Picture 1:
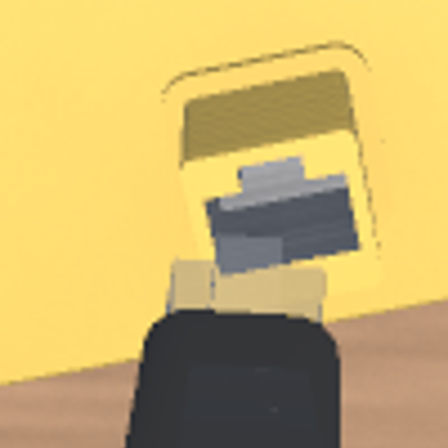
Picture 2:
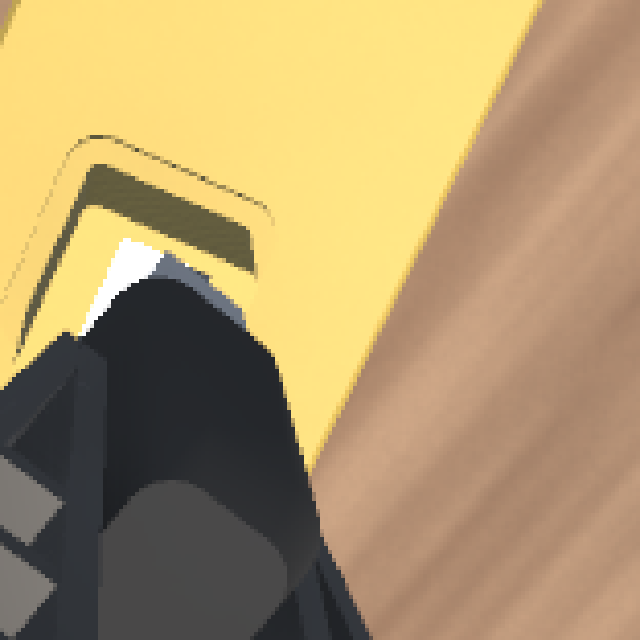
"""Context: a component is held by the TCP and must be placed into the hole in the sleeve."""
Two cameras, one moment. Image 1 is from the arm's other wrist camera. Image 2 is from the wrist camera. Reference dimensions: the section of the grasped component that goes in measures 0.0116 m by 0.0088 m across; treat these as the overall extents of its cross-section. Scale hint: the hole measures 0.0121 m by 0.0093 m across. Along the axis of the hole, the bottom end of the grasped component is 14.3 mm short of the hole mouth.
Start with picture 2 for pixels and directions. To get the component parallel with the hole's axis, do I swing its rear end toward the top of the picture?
No

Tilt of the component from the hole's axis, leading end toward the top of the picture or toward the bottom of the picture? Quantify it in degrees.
Down, 2°

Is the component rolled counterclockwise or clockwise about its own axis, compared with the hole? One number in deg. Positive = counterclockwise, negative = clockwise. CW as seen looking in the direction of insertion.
-15

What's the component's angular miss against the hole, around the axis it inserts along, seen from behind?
15 degrees clockwise

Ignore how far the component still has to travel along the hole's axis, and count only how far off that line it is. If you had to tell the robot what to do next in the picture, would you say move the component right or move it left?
I'd say move it left.

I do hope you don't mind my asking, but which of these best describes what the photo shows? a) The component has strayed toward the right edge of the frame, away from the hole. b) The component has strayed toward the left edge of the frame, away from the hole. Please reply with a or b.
a

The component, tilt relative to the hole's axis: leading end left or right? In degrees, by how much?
Left, 1°

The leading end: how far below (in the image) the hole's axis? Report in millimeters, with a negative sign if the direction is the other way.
-2.8

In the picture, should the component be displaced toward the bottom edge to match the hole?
Yes
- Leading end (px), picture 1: (247,300)
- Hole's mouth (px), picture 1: (282,225)
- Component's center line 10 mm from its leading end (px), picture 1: (242,356)
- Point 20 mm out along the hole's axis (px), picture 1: (287,324)
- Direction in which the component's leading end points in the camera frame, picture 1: [0.04, -0.49, 0.87]
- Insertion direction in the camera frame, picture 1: [0.00, -0.49, 0.87]
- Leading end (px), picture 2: (151,343)
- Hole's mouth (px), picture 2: (134,328)
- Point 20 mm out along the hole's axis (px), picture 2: (131,406)
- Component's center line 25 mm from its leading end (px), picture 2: (158,440)
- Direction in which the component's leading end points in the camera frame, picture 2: [-0.01, -0.26, 0.96]
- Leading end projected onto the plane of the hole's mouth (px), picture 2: (152,292)
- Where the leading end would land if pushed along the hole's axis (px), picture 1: (246,231)
